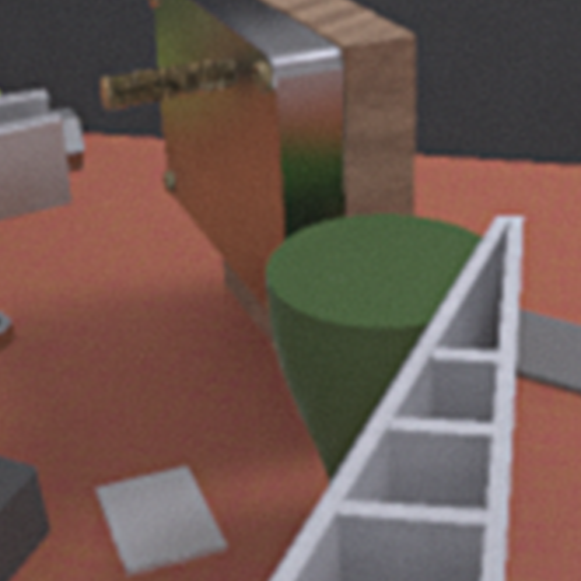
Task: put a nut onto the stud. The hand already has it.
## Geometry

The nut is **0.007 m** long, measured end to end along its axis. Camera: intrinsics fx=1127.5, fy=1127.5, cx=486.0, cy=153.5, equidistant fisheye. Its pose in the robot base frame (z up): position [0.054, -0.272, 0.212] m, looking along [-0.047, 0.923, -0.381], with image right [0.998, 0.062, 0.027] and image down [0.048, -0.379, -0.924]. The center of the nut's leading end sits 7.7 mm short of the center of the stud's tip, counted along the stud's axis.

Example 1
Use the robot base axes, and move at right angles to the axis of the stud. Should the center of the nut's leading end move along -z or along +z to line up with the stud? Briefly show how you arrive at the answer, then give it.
Move down in the image ≈ -9.0 mm, along [0.20, -0.28, -0.94]
Move farther from the camera ≈ -3.3 mm, along [-0.55, 0.76, -0.34]
z: -9.0 × -0.94 + -3.3 × -0.34 = 9.6 mm
Answer: +z
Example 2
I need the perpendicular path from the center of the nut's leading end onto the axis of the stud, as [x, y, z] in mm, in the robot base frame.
[0.0, 0.0, 9.6]
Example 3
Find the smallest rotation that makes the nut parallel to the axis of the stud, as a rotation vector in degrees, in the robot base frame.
[0, 0, -2]
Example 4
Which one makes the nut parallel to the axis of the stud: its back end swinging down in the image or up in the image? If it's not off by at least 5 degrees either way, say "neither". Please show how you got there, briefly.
Leading end at (77, 138)
10 mm back along its center line: (36, 147)
If it were straight, that would be at (35, 146)
The difference has a component of 0.5 px down in the image
At about 4.36 px/mm, that's 0.5 / 4.36 = 0.1 mm
Its back end leans asin(0.1 / 10) = 1° that way, so its leading end points up in the image
Answer: neither
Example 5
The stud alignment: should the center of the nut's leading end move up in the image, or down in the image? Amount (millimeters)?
9.0 mm up
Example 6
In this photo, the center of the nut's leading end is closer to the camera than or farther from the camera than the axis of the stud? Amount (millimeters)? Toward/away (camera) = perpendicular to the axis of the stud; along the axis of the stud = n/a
Unclear from this view: probably between 5.0 mm closer and 13.0 mm farther. A closer look or another angle would help.
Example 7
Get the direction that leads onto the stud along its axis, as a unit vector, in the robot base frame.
[0.81, 0.58, 0.00]
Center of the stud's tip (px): (104, 94)
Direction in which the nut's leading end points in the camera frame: [0.83, -0.19, 0.52]
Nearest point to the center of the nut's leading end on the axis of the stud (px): (72, 99)
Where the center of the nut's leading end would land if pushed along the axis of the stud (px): (108, 132)
